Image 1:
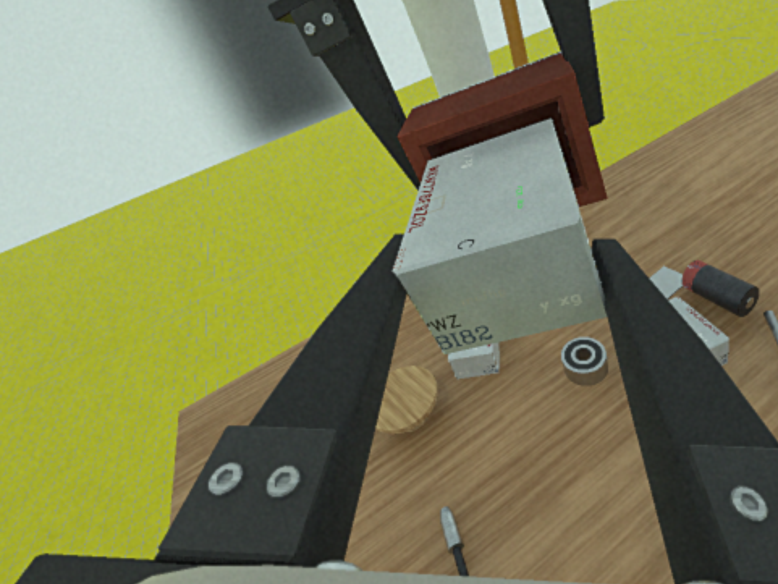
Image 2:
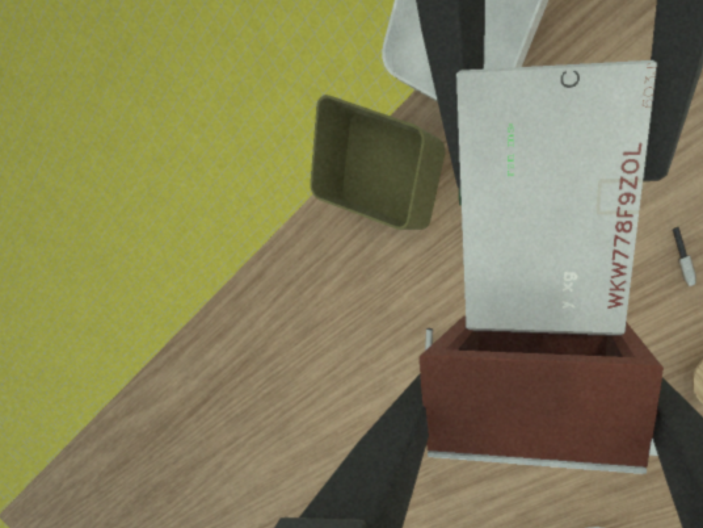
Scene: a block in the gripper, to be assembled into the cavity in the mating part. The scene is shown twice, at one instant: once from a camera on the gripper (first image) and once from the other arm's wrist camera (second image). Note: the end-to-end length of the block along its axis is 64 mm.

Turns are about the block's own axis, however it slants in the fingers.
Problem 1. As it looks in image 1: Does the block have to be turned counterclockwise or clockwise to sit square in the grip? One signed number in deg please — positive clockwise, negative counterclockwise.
21

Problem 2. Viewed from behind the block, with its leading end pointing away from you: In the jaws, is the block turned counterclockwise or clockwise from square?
counterclockwise

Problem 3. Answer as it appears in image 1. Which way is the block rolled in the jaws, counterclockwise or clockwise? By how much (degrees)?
counterclockwise, 21°

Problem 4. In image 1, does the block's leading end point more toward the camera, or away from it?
away
